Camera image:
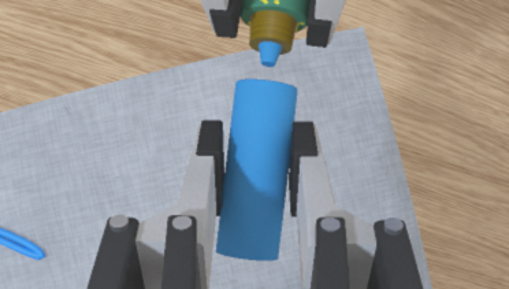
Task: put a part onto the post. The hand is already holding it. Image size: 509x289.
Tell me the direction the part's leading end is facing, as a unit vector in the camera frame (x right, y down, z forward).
[0.12, -0.99, 0.02]
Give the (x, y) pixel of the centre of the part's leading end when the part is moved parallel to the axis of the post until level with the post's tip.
x=268, y=72
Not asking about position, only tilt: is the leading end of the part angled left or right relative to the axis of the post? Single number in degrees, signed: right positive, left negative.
-0.6
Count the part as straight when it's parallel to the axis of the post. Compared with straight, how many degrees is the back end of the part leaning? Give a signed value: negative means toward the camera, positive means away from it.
+9.2°
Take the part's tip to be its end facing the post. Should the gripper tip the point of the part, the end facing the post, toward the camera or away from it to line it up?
Away from it
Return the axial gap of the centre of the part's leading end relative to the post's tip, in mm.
4 mm
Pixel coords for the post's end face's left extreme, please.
x=260, y=63
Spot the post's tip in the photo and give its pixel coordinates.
x=268, y=64
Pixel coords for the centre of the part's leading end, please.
x=266, y=85
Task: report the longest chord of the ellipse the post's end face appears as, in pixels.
14 px
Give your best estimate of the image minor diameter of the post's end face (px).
5 px
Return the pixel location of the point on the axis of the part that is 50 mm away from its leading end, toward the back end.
x=247, y=247
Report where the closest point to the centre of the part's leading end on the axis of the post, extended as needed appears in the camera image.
x=266, y=77
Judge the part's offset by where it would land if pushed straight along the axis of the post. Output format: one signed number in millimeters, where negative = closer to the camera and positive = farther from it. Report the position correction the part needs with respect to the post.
-7
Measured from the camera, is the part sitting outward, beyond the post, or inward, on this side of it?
Outward
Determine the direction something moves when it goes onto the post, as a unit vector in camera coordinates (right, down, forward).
[0.13, -0.98, 0.18]
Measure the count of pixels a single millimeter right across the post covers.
3.4
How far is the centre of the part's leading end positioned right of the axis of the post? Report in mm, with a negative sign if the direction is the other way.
0
